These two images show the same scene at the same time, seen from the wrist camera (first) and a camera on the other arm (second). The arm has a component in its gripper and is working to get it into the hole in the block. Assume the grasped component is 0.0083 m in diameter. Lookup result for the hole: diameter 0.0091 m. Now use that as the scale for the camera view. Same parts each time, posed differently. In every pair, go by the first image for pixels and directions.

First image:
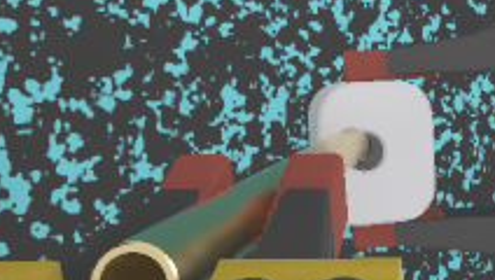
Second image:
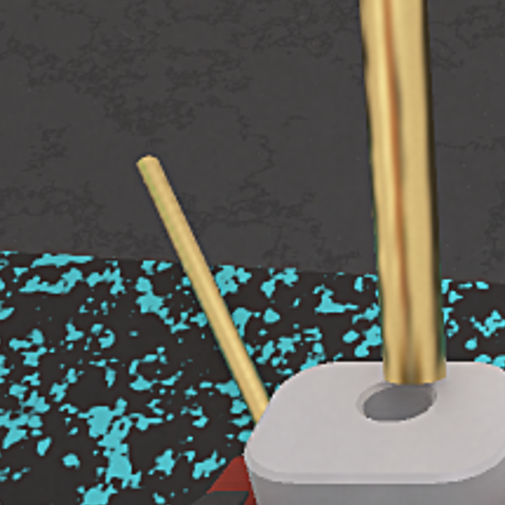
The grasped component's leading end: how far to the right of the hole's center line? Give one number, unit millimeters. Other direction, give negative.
-4
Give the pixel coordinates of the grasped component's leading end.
(351, 145)

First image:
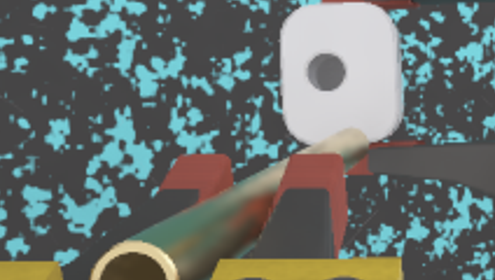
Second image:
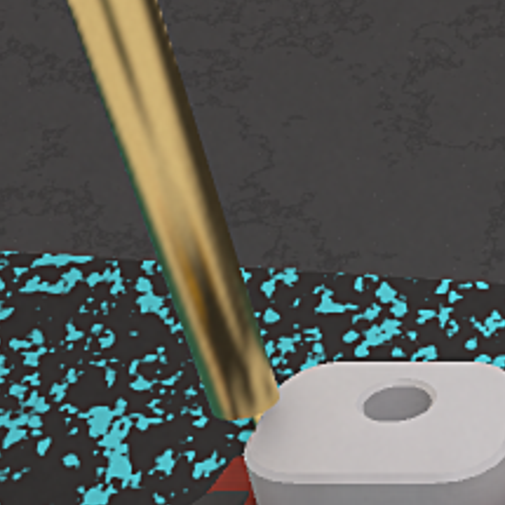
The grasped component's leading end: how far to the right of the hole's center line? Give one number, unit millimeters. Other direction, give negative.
+6
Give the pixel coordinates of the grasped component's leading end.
(351, 145)

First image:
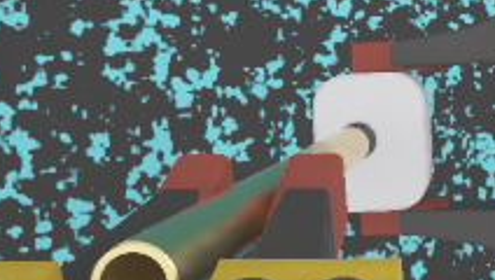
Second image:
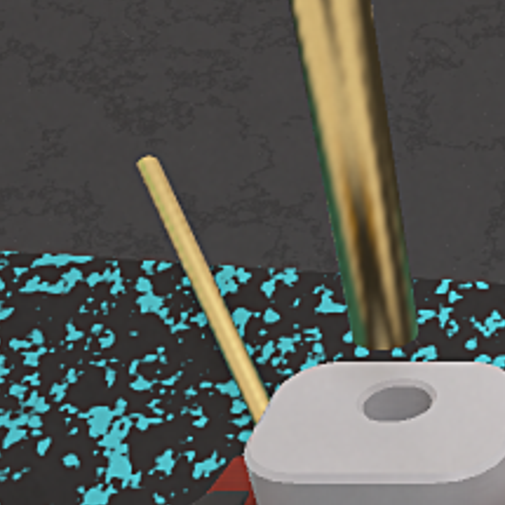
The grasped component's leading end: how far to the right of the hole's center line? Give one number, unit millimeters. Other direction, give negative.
0
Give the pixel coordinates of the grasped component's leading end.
(351, 145)
